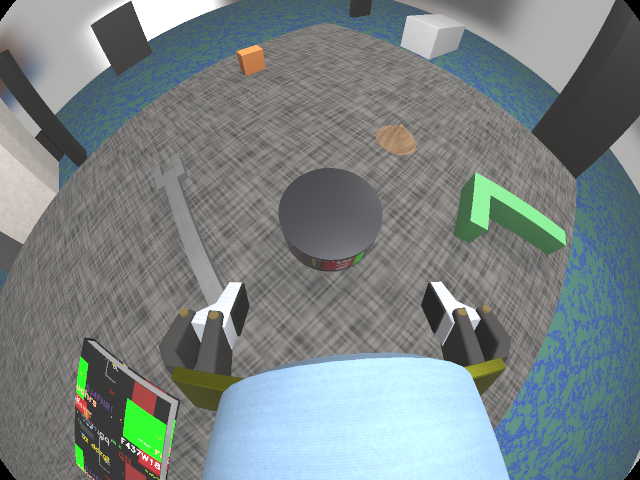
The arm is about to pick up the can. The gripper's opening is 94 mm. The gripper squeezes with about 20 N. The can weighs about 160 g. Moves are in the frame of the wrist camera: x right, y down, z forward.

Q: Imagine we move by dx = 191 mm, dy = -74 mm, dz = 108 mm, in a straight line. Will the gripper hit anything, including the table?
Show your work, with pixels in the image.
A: Path of the gripper's tip: (338, 297) to (493, 201)
Height above the table: 83 mm to 11 mm
After 175 mm, a finger hits the L-shaped plastic piece at (515, 210).
Answer: Yes

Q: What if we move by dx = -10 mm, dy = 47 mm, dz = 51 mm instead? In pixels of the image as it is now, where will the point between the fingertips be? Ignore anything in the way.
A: (319, 341)

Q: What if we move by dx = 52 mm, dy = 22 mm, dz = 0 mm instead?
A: (428, 331)
